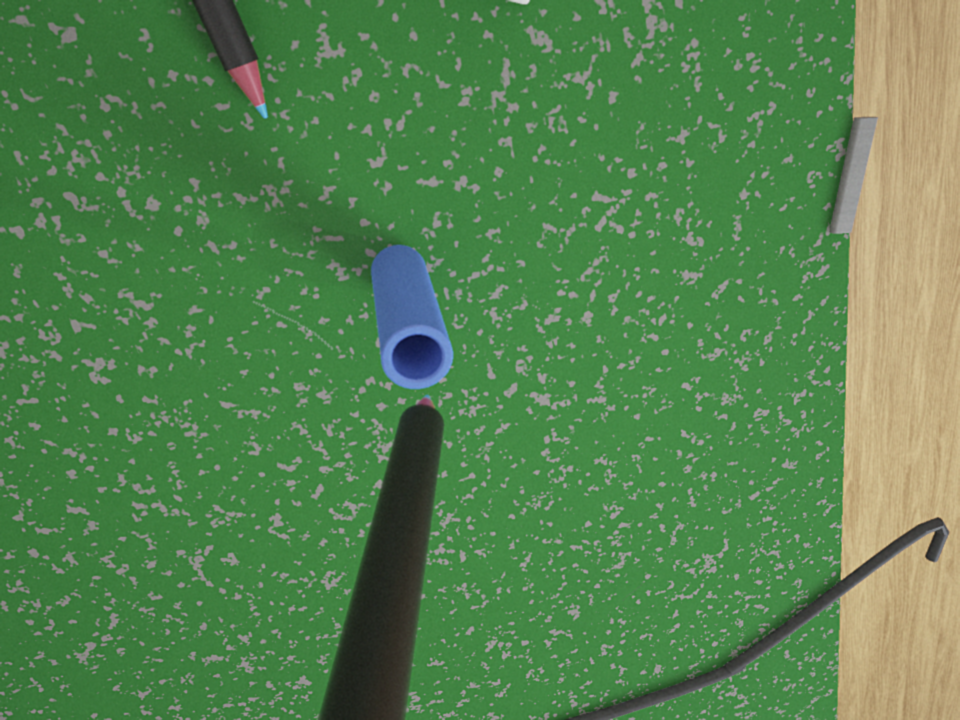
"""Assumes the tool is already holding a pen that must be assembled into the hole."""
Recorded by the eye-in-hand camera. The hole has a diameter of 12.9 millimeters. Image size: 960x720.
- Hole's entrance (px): [417, 358]
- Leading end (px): [427, 396]
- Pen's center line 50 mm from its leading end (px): [402, 519]
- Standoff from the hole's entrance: 14.8 mm
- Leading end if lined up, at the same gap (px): [423, 387]
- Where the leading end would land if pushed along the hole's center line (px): [420, 367]

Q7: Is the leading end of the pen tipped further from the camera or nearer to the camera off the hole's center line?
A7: Further

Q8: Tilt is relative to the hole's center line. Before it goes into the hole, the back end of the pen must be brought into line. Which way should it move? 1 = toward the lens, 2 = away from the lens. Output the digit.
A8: 2

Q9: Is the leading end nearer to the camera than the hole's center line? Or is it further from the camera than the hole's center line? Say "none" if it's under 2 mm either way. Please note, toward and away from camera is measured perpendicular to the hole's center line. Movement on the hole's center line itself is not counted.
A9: Further

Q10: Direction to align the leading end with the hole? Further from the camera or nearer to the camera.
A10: Nearer
